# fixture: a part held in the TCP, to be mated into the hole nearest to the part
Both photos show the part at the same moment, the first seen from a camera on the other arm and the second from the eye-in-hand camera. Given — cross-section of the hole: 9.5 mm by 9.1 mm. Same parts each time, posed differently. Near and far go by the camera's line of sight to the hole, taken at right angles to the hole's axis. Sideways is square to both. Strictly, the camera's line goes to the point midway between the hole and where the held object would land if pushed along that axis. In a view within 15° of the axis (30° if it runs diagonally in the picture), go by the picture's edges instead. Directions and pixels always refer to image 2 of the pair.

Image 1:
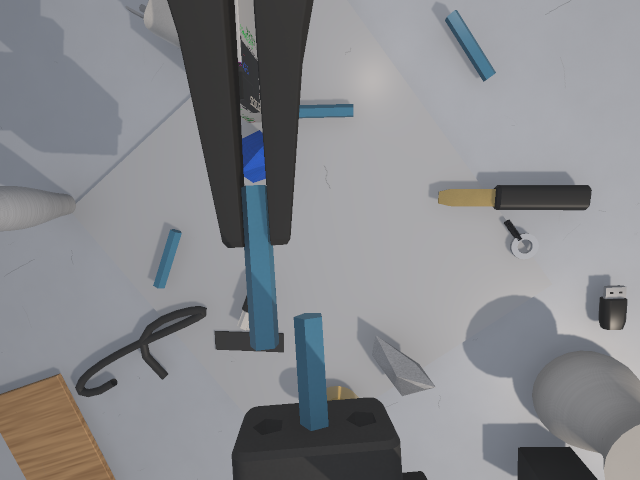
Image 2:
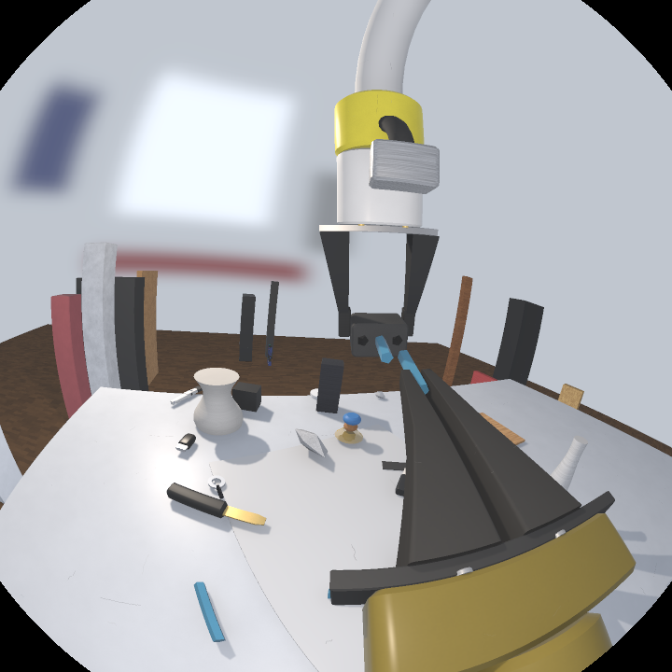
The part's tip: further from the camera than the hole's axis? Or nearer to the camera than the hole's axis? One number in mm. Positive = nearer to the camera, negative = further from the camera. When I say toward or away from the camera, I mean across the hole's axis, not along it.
-1.7

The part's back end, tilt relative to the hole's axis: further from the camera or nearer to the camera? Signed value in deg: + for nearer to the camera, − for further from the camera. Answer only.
0

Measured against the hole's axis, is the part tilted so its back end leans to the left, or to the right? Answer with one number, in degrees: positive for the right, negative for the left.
0
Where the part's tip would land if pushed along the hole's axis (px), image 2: (396, 342)

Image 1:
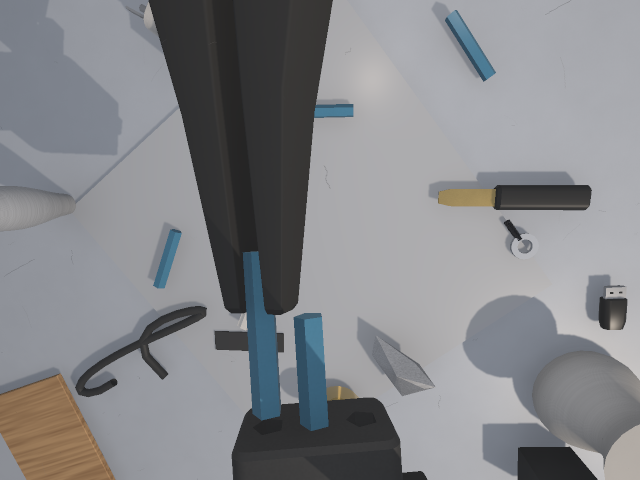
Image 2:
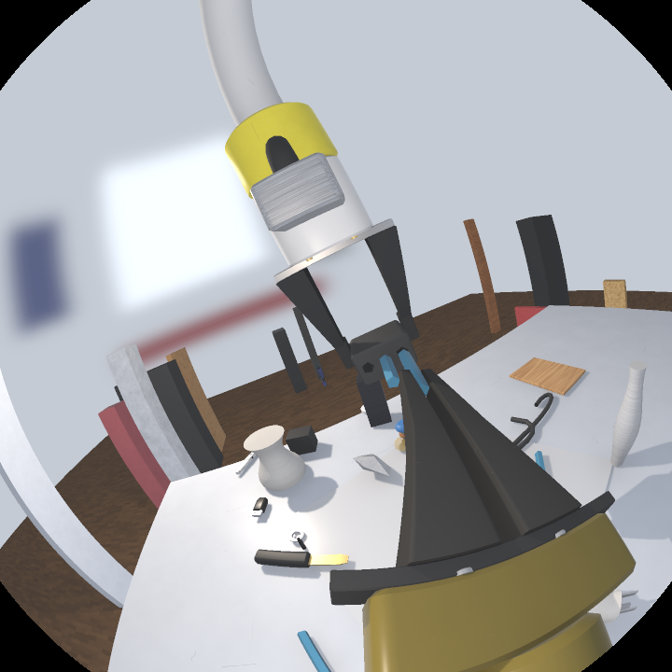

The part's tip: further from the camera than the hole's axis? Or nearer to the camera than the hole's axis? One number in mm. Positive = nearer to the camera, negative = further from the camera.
-0.1

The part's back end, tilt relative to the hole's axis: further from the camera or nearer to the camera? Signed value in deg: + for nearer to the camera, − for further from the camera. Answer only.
0

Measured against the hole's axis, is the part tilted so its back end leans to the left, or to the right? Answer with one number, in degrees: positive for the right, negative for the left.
0
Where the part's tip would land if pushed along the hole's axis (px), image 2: (402, 352)
